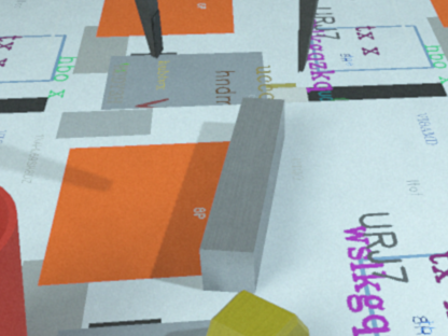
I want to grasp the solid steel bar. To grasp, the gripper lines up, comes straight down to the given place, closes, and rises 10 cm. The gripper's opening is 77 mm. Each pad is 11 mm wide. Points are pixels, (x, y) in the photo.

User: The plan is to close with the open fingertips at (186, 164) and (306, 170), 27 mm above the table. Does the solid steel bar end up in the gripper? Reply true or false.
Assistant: true
